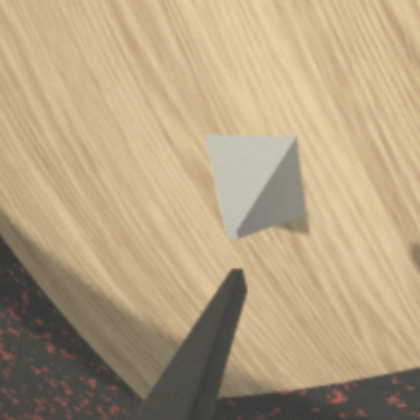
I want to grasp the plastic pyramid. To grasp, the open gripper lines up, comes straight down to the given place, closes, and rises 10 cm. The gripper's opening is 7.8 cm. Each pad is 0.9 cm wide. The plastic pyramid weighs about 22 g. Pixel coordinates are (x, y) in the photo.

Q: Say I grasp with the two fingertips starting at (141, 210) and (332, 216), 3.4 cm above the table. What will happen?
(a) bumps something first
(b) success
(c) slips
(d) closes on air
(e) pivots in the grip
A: b
